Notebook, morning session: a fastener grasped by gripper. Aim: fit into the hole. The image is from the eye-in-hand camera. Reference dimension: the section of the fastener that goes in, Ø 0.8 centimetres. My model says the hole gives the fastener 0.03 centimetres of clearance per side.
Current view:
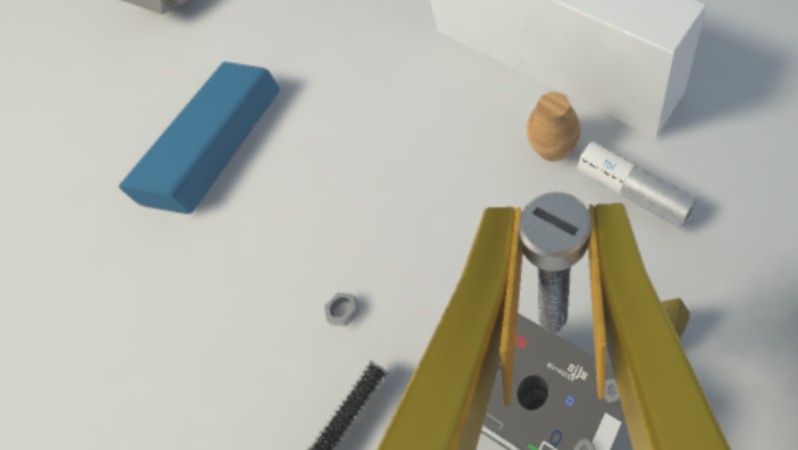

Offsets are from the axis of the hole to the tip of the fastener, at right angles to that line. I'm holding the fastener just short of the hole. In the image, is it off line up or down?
up

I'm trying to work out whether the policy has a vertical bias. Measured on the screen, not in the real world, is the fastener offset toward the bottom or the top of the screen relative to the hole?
Top

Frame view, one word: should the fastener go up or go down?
down

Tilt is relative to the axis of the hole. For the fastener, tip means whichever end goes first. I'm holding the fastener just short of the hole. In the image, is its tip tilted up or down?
Down

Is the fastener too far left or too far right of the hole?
right

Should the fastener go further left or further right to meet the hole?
left
